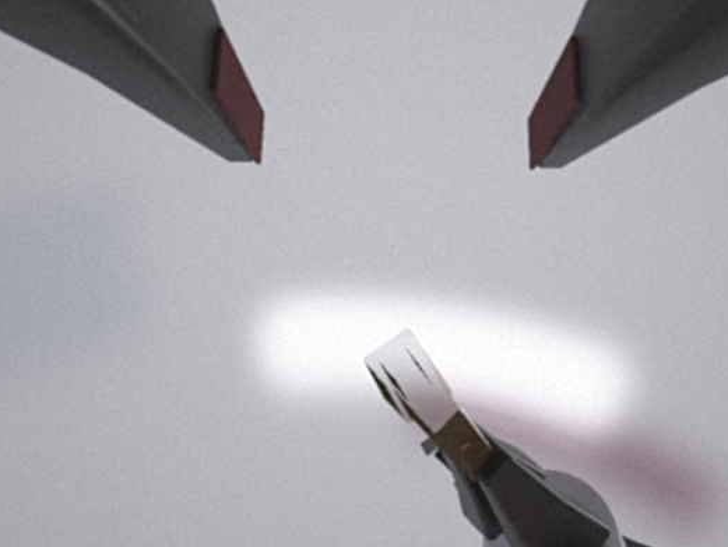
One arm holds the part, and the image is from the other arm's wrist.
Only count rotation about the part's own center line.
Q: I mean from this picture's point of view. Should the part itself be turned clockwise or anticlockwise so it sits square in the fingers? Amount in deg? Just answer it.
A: Anticlockwise, 14.4 degrees
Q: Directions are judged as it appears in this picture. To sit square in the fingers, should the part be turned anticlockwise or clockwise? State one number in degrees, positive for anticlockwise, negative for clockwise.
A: 14.4
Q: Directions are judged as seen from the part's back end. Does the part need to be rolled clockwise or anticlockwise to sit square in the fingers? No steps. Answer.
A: Clockwise
